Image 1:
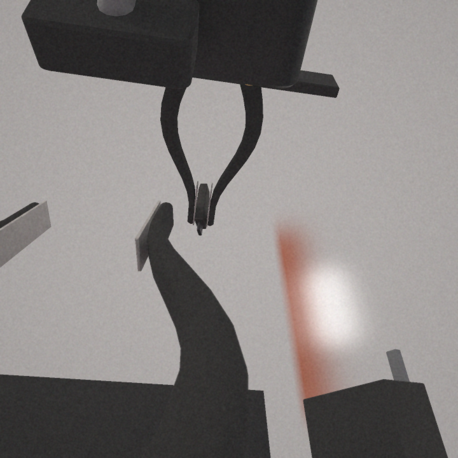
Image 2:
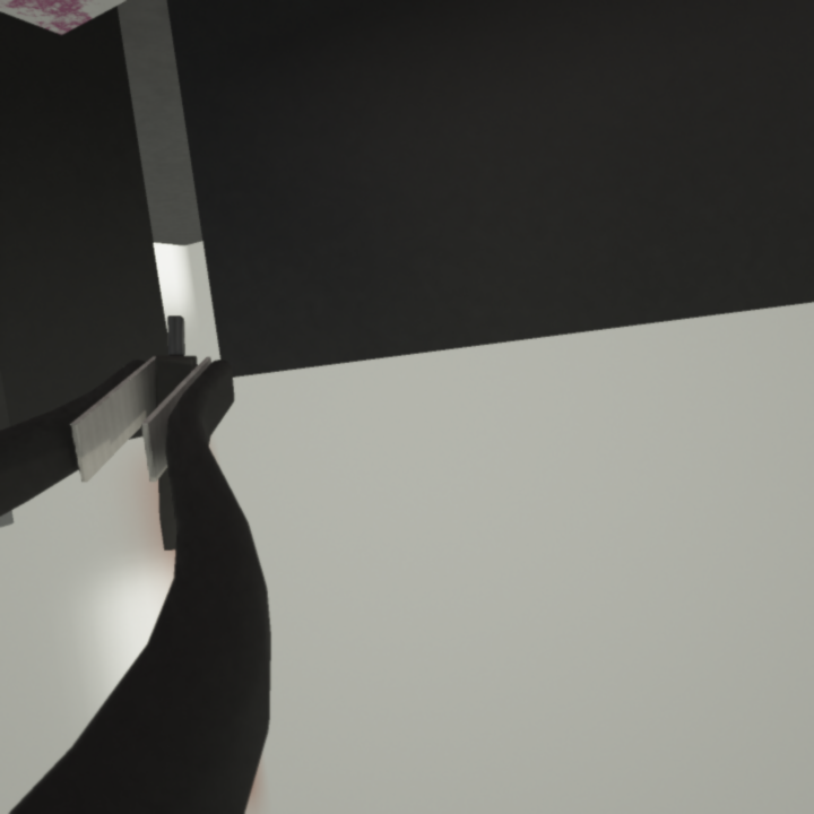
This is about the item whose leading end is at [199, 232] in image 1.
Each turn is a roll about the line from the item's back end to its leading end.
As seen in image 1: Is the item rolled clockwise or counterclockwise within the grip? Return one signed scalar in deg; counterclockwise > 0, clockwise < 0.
15
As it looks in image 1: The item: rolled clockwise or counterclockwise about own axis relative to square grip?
counterclockwise
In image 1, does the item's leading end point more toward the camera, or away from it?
toward
